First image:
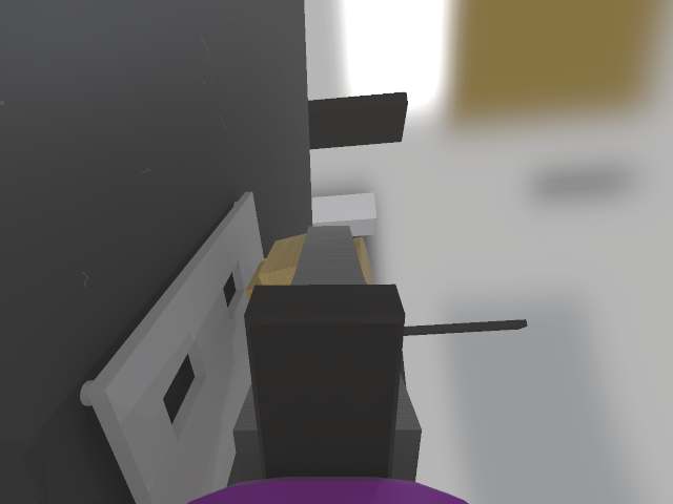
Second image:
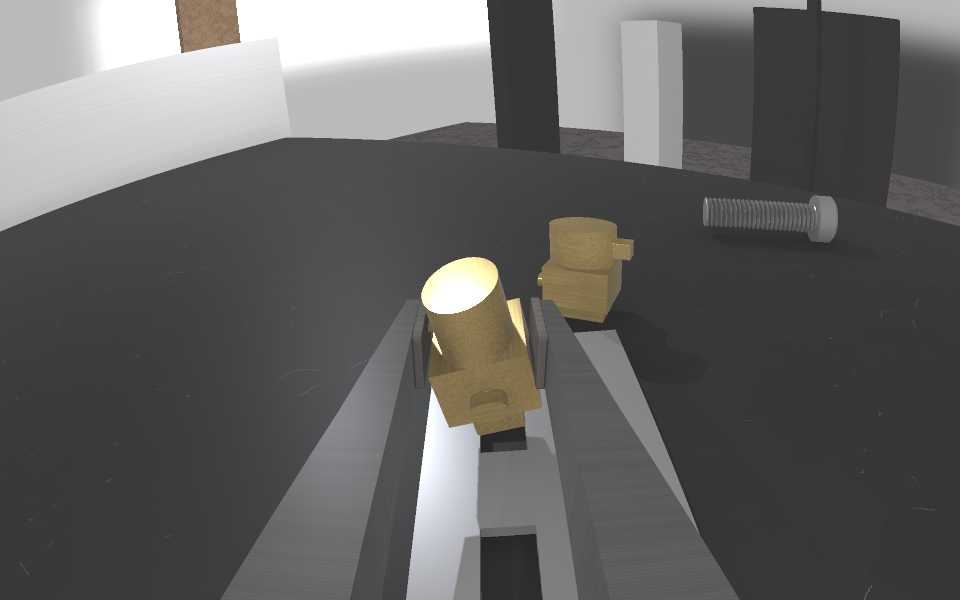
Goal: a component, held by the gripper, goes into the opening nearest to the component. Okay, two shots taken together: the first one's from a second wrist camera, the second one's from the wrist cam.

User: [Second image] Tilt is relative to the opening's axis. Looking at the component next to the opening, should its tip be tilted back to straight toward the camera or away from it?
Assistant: Its tip should be tilted back toward the camera.
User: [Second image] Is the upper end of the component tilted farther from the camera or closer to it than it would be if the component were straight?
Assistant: closer
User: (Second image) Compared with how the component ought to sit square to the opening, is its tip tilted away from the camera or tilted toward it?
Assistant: Away from the camera
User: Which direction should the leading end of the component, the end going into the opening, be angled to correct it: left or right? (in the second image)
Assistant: left
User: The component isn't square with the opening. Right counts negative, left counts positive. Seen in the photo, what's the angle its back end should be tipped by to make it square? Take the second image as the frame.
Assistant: -11°
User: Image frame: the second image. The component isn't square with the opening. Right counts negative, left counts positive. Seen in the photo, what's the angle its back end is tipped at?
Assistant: 11°
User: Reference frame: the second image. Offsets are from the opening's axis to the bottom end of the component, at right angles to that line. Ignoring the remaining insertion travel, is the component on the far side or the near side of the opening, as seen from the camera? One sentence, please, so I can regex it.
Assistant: It is on the near side.
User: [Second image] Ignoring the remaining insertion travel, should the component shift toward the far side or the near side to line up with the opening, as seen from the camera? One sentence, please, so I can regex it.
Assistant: It should shift toward the far side.
